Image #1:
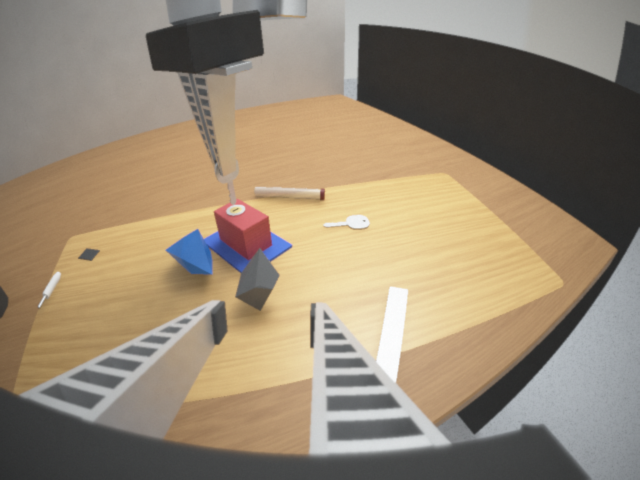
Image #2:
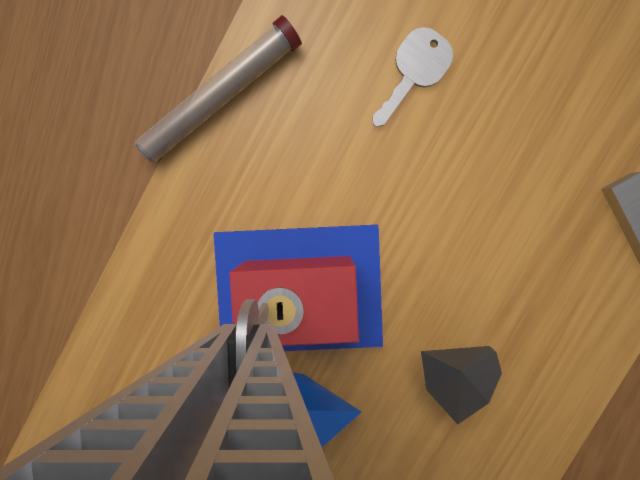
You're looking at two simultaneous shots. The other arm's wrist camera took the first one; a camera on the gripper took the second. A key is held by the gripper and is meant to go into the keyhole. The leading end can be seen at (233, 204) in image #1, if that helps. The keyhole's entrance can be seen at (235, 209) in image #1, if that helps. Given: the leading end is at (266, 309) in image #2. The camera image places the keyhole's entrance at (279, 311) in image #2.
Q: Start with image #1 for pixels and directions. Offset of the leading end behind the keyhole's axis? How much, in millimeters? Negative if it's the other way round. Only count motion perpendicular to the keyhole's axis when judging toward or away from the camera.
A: 5.4
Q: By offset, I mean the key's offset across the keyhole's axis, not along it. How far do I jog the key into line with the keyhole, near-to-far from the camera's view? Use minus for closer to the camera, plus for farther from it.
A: -5.4 mm
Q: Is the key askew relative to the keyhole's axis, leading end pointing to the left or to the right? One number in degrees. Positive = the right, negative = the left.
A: 1
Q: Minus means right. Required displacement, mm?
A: -1.1 mm
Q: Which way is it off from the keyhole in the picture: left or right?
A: Left
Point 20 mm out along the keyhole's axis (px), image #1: (232, 192)
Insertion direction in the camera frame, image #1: [0.01, 0.78, 0.62]
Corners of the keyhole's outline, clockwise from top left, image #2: (276, 302), (282, 302), (283, 320), (277, 320)
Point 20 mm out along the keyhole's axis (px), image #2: (274, 324)
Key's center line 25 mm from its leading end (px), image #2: (256, 327)
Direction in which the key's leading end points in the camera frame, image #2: [0.01, -0.09, 1.00]
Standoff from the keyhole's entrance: 3.4 mm
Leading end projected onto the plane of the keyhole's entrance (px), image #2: (267, 307)
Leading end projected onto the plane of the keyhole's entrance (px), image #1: (234, 207)
